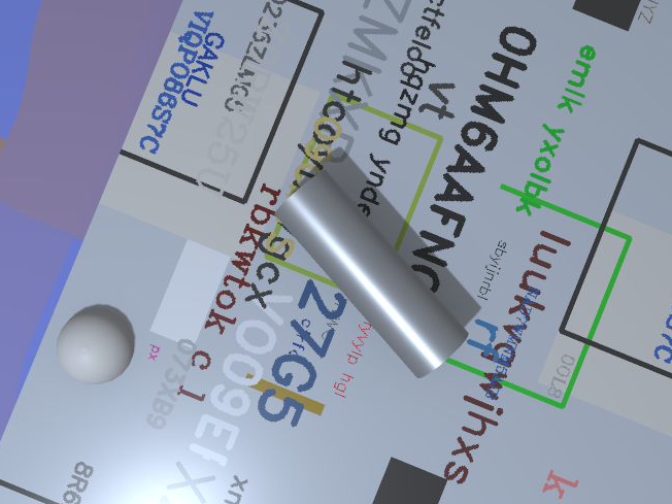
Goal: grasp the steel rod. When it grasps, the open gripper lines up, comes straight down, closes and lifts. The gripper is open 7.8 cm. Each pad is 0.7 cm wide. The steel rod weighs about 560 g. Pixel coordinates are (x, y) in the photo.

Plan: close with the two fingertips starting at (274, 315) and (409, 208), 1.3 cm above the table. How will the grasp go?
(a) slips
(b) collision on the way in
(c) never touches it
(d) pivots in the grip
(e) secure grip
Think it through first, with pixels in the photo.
Way in: clear.
The fingers overlap it by 1.8 cm from their tips.
Width at the pads: 3.1 cm
Once gripped, the pads press on it about 5° from head-on.
Weight: about 560 g
Center of mass: (371, 273), 1.2 cm horizontally from the middle of where it's gripped
The pads can hold that.
Answer: e
